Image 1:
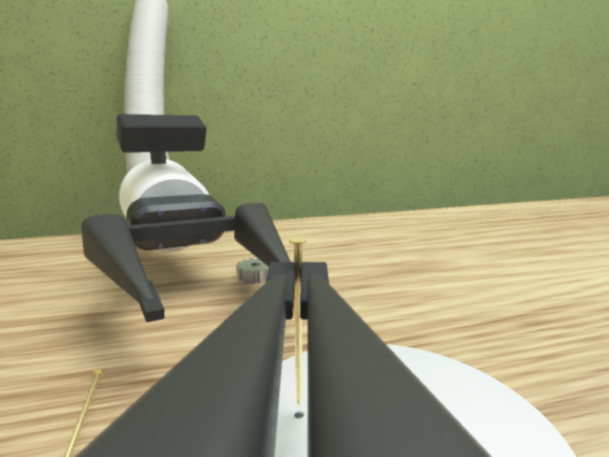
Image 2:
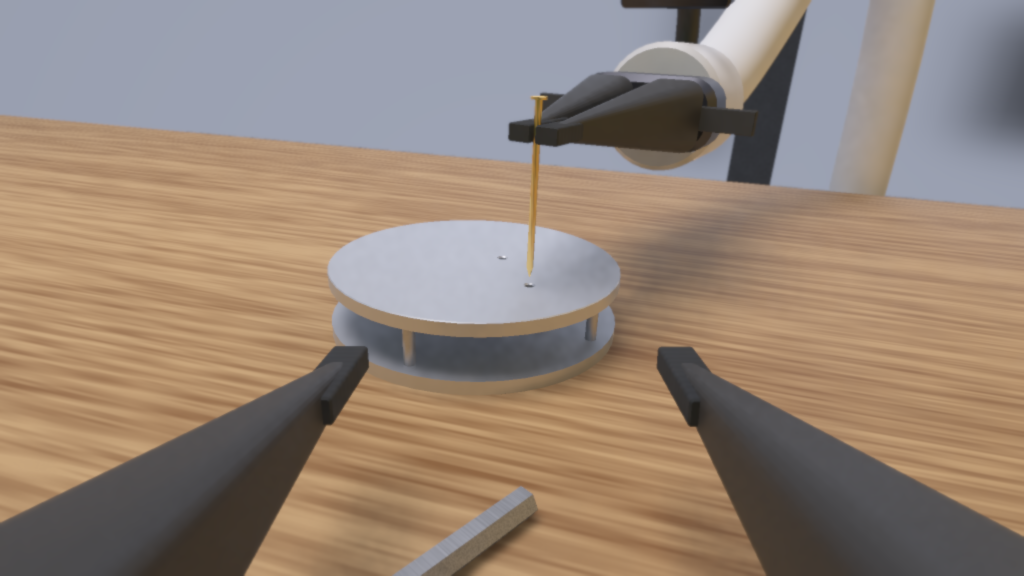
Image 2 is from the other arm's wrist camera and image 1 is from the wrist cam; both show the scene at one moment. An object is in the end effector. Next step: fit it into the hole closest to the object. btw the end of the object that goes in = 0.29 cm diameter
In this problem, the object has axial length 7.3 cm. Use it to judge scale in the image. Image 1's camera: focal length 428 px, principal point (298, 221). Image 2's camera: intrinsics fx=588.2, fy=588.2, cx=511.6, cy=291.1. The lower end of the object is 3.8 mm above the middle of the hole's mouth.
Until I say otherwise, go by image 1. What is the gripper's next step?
It's lined up and straight, so slide it straight in.
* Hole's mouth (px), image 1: (298, 414)
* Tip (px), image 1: (298, 406)
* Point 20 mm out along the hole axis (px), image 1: (298, 372)
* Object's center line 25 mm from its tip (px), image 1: (298, 353)
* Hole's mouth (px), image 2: (529, 285)
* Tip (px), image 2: (529, 276)
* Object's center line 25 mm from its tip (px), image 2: (532, 219)
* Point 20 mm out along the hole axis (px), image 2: (531, 240)
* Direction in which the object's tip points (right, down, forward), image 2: [-0.04, 0.92, 0.39]
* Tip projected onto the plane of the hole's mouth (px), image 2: (528, 285)
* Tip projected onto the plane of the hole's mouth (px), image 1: (299, 414)
